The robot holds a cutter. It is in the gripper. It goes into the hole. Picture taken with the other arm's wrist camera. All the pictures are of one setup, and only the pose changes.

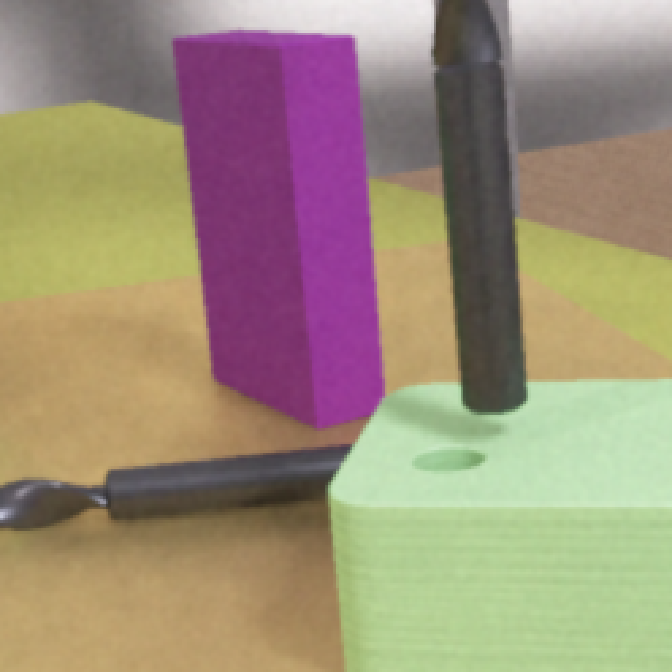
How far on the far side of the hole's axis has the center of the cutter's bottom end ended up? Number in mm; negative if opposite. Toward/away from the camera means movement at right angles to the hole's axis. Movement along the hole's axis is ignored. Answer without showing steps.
+7.6
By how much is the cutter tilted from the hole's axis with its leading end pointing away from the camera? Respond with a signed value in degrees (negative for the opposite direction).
-3
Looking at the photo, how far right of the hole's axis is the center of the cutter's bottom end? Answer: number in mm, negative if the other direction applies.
+7.7
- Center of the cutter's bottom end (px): [495, 407]
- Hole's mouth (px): [448, 458]
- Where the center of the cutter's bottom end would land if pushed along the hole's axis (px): [497, 438]

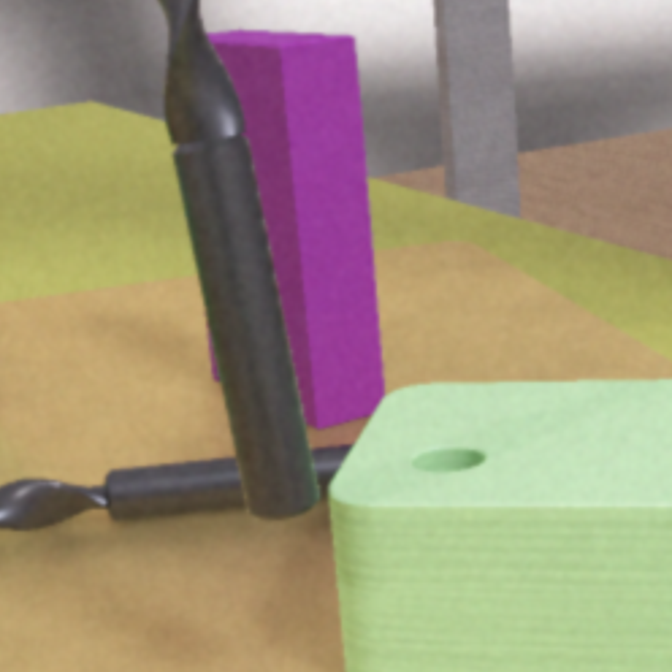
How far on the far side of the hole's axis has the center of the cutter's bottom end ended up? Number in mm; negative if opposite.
-17.8
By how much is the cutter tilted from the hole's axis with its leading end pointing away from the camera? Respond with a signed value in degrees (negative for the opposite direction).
-5
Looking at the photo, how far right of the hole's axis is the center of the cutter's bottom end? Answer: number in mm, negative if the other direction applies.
-24.3
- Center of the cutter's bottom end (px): [284, 510]
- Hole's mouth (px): [448, 458]
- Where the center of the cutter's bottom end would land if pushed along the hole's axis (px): [285, 517]
